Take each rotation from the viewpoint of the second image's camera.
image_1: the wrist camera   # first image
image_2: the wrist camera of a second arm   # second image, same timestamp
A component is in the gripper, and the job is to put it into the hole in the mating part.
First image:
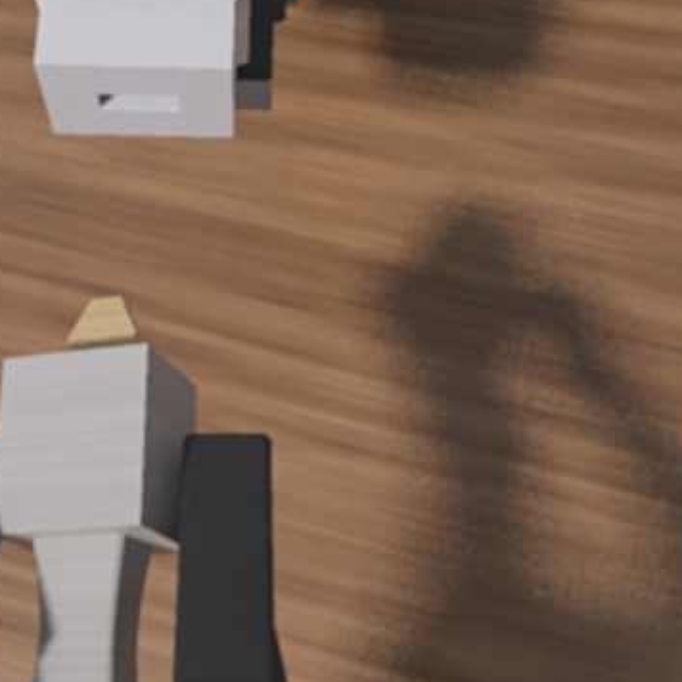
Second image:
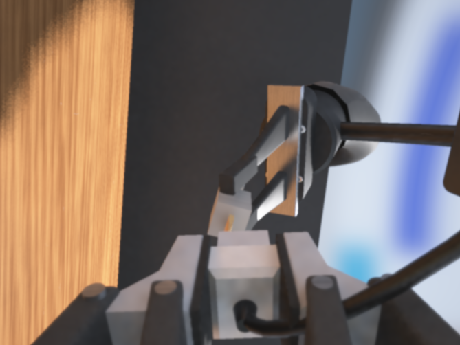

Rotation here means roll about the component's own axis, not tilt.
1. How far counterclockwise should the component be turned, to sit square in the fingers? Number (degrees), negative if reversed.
17.9
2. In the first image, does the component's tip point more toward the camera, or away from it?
Away
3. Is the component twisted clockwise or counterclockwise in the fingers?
Clockwise
